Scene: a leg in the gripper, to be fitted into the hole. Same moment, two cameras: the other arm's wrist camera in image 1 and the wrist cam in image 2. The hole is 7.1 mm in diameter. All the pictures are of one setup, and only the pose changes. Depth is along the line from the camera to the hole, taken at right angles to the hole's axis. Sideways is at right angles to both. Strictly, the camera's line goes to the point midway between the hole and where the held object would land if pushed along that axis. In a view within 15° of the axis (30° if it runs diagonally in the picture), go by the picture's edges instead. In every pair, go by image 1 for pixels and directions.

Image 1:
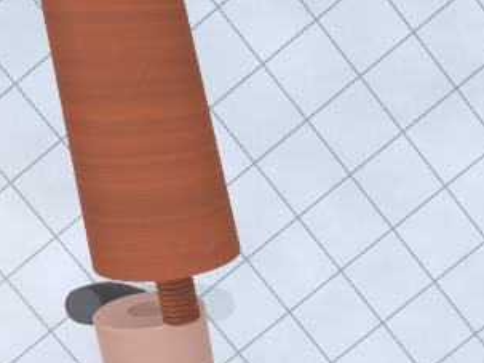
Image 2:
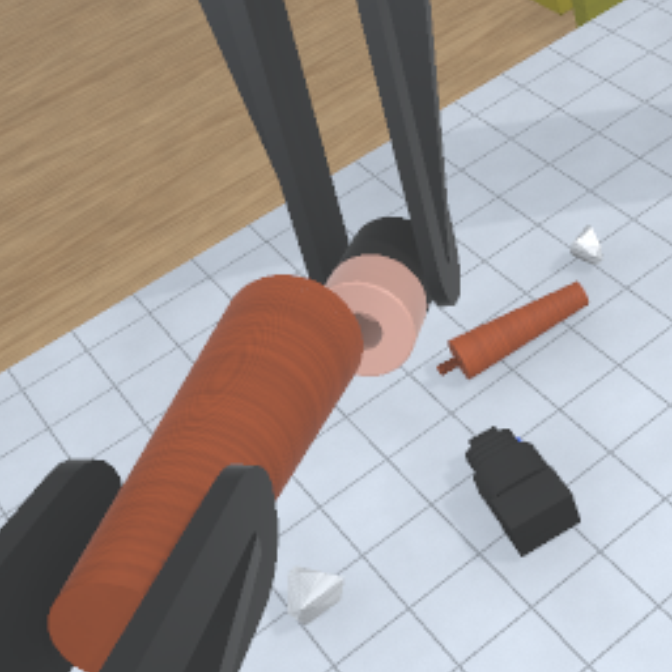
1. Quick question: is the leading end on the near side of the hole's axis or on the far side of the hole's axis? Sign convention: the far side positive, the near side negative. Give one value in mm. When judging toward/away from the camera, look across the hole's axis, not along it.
-8
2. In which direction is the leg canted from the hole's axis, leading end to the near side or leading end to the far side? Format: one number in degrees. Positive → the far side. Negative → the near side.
1
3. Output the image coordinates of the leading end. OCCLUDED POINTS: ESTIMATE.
(182,319)
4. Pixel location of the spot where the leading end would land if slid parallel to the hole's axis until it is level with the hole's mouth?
(182,320)
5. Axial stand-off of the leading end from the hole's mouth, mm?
0 mm

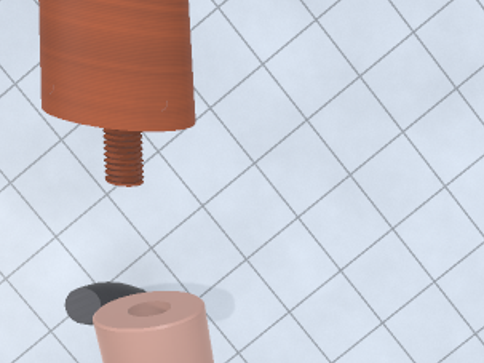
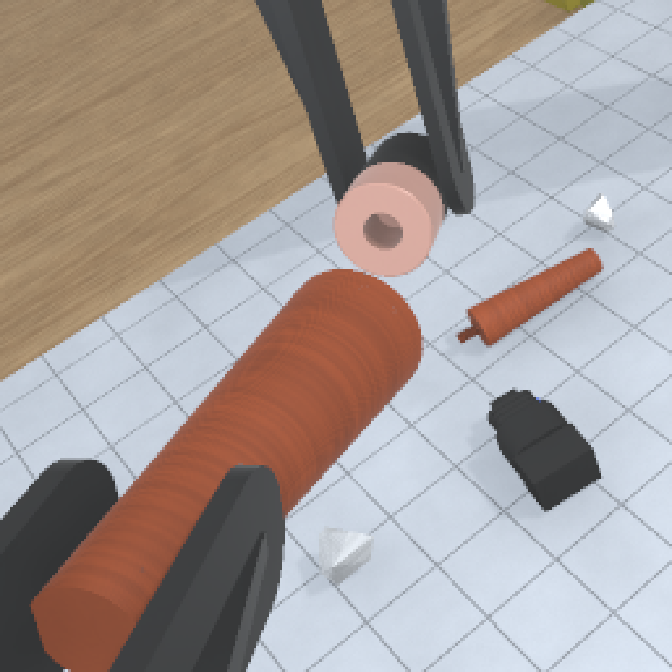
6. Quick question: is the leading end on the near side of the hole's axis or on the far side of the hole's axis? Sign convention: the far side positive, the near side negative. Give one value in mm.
6
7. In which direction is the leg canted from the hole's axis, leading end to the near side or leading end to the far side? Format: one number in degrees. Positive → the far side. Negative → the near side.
6
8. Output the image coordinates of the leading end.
(124,181)
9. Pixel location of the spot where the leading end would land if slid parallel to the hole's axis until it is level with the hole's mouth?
(147,297)
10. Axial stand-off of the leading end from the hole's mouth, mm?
21 mm

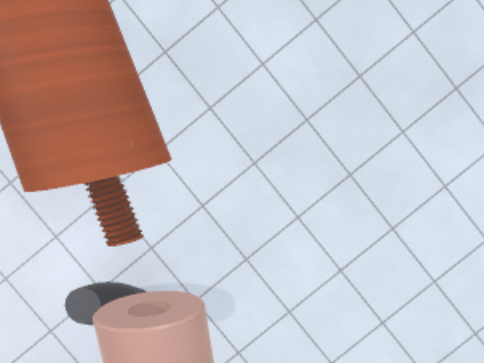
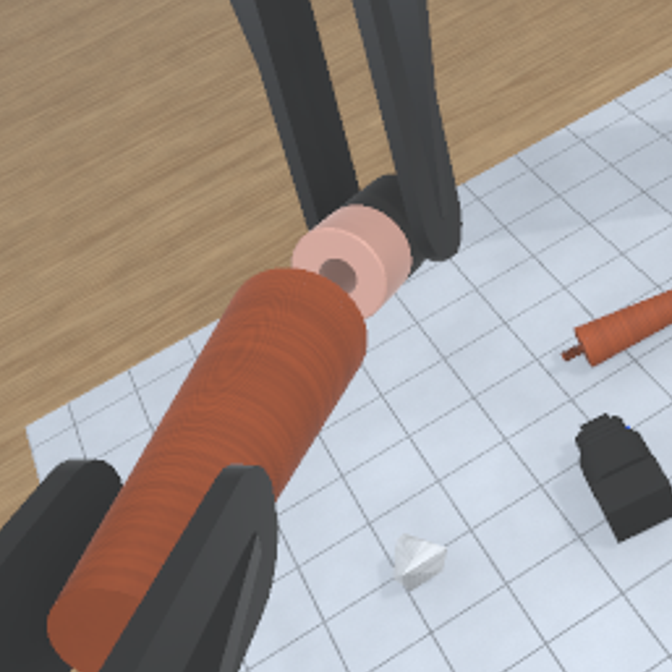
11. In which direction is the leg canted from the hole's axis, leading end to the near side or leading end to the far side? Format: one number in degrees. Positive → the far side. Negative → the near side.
-7
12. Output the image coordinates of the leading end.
(125,241)
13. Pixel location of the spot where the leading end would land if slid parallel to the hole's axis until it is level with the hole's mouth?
(139,309)
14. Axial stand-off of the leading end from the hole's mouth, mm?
12 mm

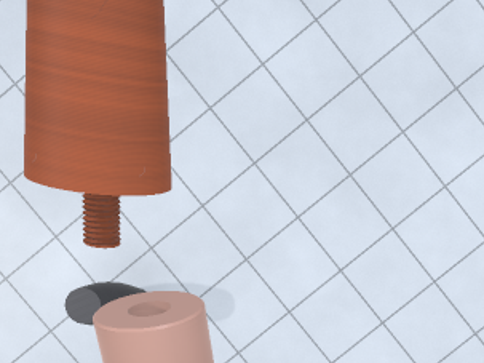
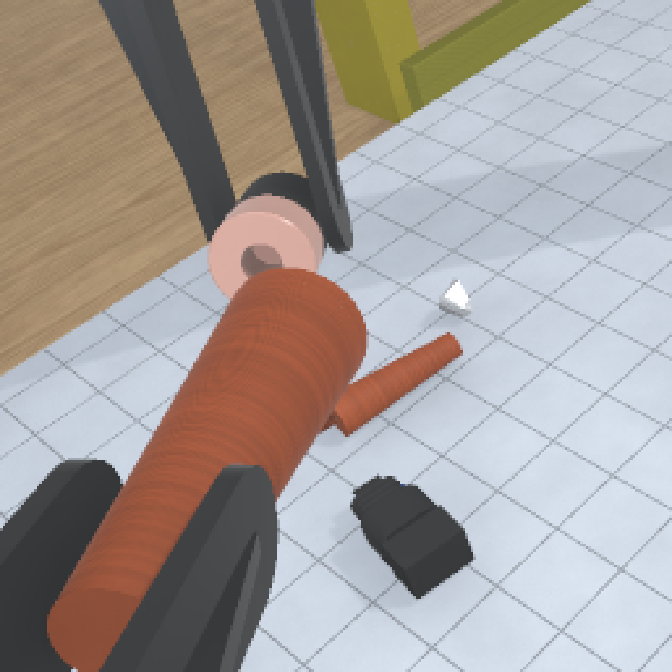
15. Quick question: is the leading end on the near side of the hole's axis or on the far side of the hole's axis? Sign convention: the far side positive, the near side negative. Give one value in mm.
9
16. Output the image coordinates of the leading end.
(102,243)
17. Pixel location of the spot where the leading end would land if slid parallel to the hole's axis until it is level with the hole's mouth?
(113,295)
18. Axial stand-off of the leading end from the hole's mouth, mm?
10 mm

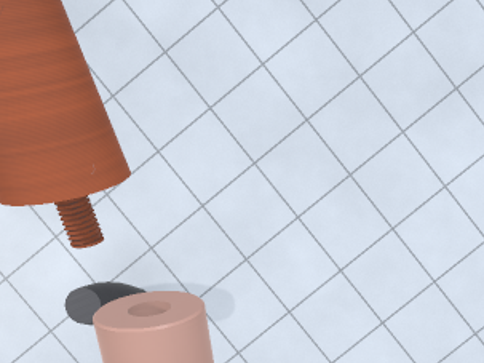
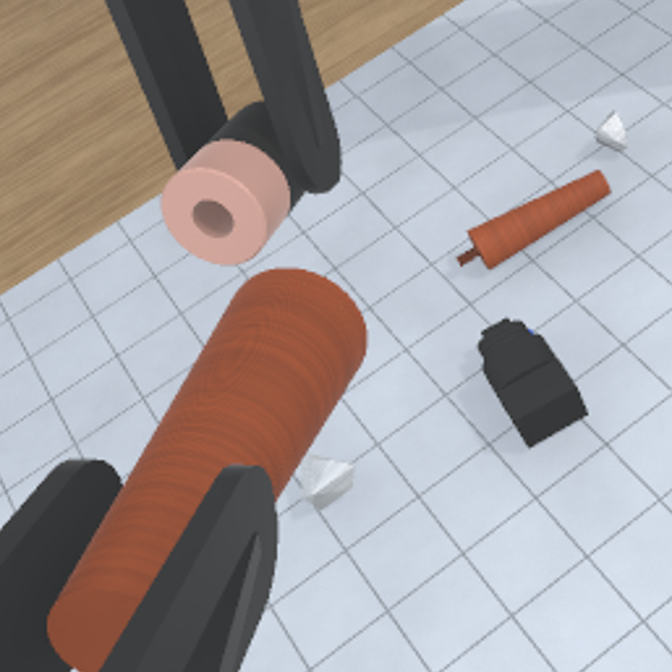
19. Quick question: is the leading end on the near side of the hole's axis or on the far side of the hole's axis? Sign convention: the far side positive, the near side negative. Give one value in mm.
20
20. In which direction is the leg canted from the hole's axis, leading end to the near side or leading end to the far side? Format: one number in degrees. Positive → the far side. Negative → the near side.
1
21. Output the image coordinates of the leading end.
(88,242)
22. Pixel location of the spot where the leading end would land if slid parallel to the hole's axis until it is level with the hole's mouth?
(96,279)
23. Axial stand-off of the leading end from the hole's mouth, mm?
7 mm

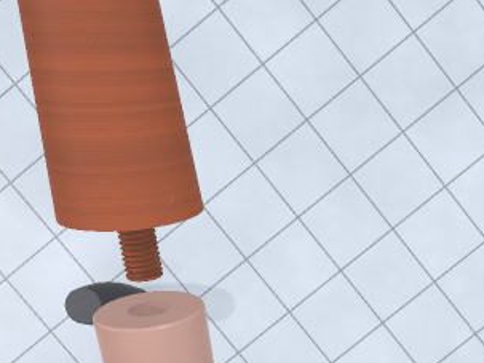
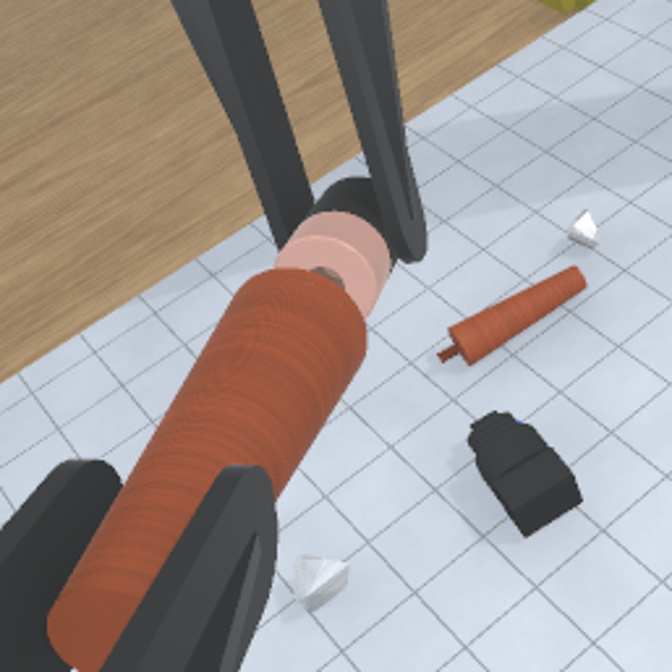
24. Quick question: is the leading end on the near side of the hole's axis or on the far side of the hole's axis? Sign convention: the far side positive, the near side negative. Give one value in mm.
0
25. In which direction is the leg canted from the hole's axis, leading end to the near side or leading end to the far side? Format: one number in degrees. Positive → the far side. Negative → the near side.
0
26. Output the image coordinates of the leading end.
(145,276)
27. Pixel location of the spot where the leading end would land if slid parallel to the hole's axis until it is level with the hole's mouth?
(151,307)
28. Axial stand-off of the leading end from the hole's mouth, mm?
6 mm
